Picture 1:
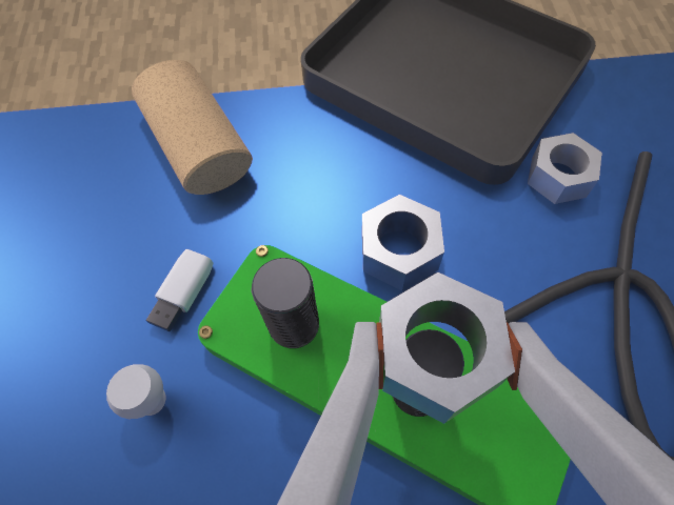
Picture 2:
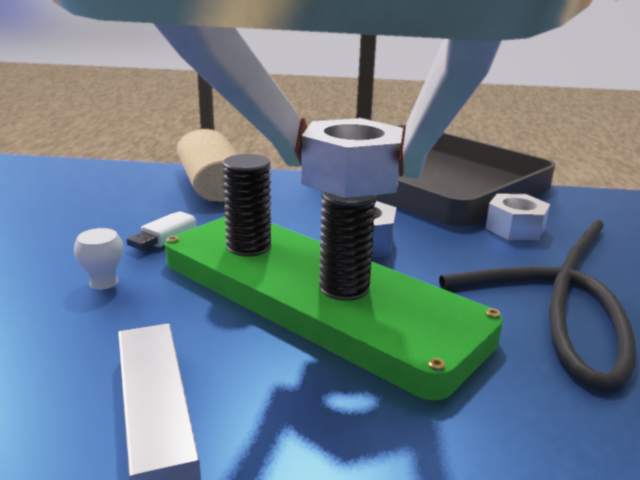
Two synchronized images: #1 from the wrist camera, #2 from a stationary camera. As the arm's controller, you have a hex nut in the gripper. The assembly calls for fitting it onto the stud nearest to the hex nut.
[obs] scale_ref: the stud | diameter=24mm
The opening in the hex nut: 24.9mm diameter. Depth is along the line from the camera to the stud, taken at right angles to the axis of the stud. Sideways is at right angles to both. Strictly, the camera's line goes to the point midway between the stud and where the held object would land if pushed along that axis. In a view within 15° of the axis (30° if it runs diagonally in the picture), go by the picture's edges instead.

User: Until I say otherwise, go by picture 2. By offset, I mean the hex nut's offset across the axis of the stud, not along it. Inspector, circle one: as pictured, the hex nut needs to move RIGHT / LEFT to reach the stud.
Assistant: Left
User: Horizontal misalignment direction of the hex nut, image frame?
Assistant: right
